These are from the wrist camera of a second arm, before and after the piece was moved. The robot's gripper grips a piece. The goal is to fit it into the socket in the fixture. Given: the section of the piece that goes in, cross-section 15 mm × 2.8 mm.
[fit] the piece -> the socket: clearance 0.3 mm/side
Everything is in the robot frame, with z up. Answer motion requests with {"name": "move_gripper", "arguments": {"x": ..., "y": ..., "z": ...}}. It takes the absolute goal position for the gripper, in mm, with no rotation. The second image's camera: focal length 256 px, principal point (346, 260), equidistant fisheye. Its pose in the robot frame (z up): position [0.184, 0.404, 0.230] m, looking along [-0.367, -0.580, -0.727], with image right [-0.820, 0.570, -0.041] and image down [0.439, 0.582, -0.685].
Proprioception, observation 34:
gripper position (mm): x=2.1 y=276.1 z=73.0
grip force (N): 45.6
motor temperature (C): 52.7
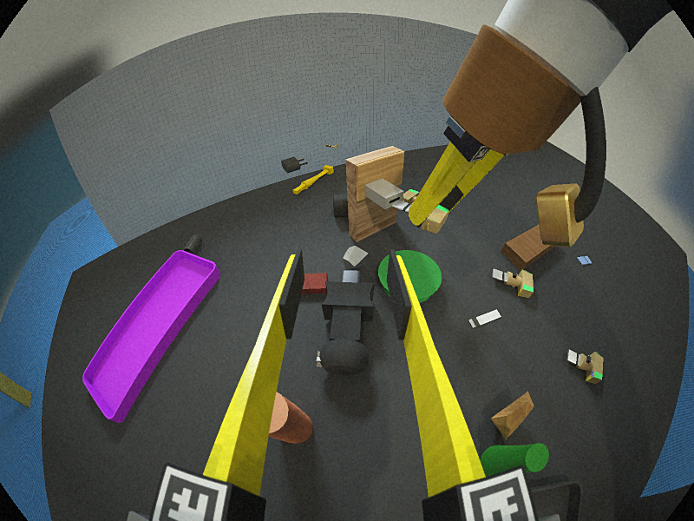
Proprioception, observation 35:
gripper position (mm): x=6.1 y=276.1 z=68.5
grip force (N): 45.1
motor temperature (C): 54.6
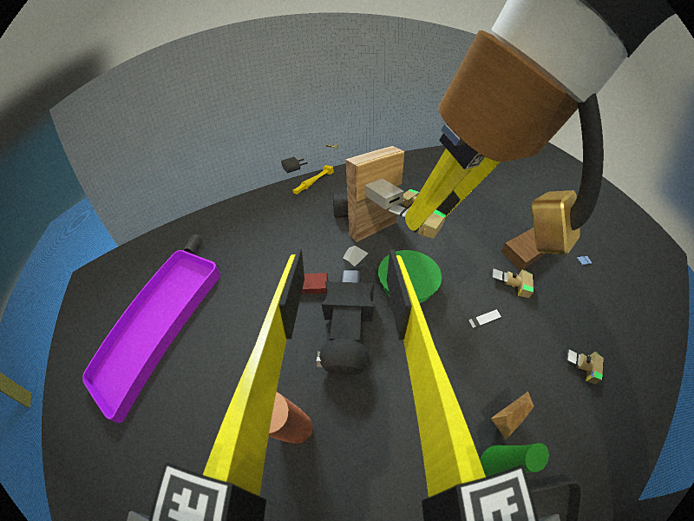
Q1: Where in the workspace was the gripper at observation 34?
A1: x=2.1 y=276.1 z=73.0
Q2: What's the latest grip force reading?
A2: 45.1 N
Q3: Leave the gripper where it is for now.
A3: {"name": "move_gripper", "arguments": {"x": 6.1, "y": 276.1, "z": 68.5}}
